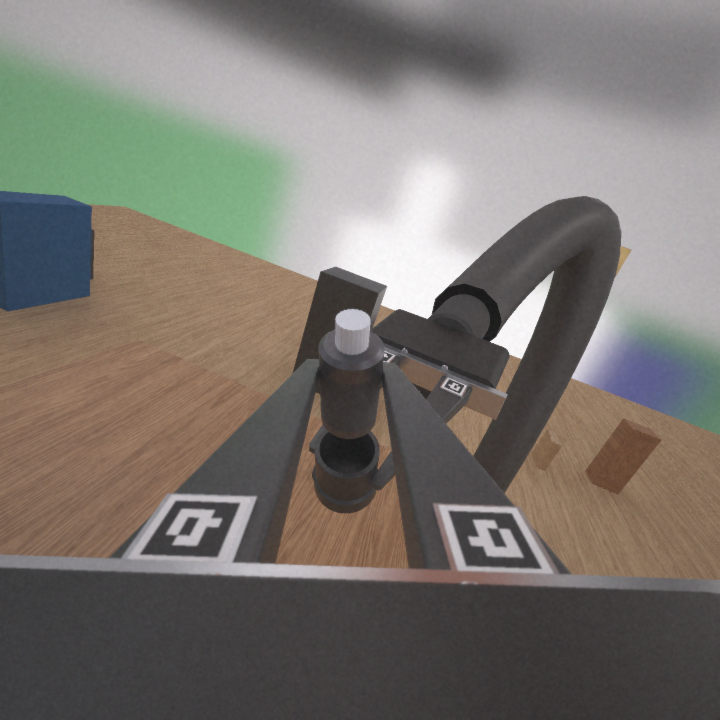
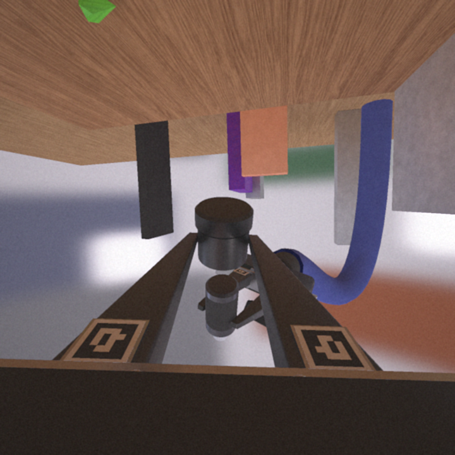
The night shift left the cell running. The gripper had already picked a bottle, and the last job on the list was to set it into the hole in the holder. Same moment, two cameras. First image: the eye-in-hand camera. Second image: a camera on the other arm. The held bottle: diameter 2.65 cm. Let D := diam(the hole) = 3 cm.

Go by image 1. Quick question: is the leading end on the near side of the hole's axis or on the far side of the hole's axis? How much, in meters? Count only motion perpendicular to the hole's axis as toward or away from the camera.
Near side, 0.001 m
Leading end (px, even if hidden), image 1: [348, 418]
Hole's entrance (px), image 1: [347, 448]
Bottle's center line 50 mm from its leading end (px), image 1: [352, 339]
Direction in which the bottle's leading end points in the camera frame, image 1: [-0.04, 0.74, 0.67]
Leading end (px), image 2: [222, 283]
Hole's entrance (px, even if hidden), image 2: [222, 255]
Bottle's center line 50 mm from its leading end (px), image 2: [220, 327]
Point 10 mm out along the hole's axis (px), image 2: [222, 266]
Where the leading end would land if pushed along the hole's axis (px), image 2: [223, 254]
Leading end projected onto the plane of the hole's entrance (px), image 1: [347, 450]
